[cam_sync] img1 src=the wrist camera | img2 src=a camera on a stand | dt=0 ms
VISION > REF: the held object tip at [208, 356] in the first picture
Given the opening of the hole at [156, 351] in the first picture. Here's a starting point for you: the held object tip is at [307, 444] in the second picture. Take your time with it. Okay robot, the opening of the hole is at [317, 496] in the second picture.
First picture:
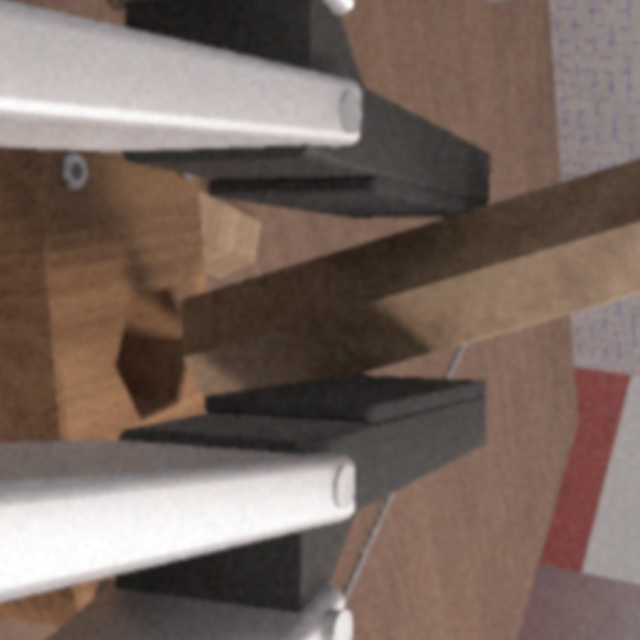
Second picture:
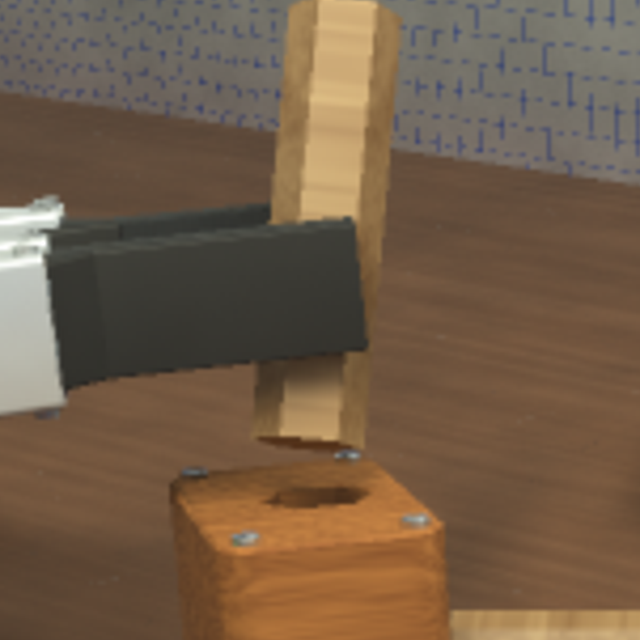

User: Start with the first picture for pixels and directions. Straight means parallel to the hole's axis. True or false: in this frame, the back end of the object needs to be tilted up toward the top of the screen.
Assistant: False
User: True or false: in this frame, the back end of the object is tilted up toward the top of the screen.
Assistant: True
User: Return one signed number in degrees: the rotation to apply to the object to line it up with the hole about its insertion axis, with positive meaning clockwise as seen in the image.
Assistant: -9
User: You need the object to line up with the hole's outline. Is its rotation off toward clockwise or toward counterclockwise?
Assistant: It's off toward clockwise.
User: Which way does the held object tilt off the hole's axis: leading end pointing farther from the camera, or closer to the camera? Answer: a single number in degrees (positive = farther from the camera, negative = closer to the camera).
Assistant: -9
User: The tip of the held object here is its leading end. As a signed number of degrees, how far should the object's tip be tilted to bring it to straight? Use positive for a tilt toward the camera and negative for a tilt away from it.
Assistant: -9°
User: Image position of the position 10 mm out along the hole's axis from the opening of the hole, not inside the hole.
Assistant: [212, 353]
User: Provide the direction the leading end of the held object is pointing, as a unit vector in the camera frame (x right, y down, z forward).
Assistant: [-0.95, 0.28, 0.16]
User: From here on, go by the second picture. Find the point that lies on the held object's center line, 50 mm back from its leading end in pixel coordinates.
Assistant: [331, 175]
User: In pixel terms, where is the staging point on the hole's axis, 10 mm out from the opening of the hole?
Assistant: [312, 443]
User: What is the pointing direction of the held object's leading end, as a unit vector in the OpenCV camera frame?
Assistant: [-0.09, 1.00, -0.01]
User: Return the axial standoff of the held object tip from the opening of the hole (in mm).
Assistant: 10.0 mm
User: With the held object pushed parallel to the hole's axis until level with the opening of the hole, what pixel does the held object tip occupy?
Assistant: [311, 497]
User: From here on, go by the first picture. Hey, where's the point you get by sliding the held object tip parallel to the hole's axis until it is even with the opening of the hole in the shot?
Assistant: [152, 354]
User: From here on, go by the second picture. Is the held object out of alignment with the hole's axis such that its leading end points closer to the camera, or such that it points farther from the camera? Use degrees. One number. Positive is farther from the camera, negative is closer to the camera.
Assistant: -18
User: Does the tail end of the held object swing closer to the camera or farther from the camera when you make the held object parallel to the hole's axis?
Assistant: Closer
